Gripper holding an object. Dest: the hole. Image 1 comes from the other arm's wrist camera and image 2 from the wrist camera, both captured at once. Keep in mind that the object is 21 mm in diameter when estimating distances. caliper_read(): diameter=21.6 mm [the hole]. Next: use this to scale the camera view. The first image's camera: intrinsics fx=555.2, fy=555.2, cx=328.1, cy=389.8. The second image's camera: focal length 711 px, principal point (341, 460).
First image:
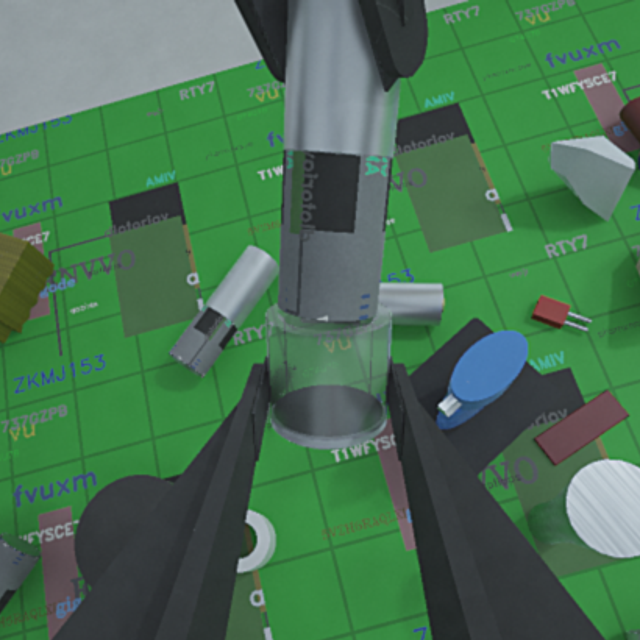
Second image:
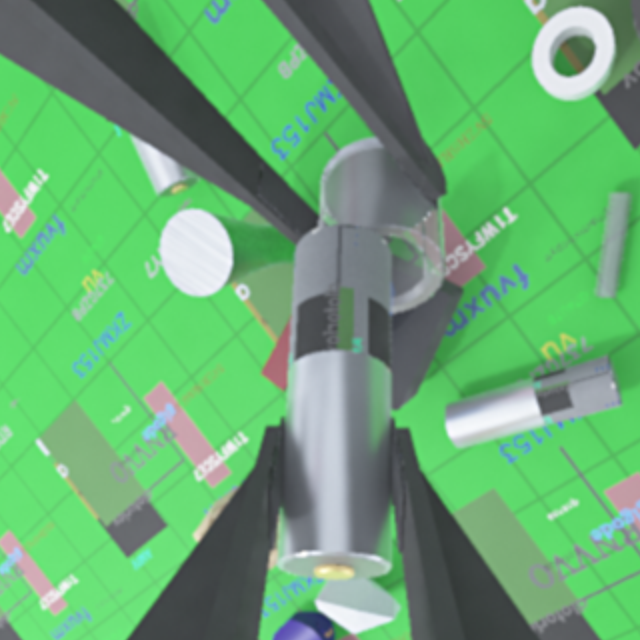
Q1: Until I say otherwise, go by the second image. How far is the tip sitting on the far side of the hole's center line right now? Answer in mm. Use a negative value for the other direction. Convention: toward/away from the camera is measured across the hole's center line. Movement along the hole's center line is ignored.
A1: -12.4

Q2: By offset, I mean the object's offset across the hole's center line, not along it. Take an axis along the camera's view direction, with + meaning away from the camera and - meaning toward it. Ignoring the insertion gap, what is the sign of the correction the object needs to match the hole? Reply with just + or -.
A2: +

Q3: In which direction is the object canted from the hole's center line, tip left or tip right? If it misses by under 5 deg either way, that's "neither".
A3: neither

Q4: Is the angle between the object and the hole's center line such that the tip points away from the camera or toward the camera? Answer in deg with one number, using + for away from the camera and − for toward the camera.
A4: -5.7

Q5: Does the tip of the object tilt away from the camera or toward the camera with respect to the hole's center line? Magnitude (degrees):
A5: toward, 5.7 deg
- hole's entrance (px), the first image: (328, 312)
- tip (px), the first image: (327, 309)
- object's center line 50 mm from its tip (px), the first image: (346, 33)
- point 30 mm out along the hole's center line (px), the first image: (328, 179)
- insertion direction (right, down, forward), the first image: [0.00, 0.89, 0.45]
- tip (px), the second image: (343, 255)
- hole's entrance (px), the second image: (381, 273)
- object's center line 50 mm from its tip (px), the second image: (337, 466)
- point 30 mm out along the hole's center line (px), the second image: (382, 378)
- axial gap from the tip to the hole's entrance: 5.7 mm
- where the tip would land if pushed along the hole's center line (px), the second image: (343, 235)
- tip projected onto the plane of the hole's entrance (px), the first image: (327, 334)

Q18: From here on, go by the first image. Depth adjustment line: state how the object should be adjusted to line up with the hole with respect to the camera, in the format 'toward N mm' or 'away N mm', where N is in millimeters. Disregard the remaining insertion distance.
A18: away 15.1 mm

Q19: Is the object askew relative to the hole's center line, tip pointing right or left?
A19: left

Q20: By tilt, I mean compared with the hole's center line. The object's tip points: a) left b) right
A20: a
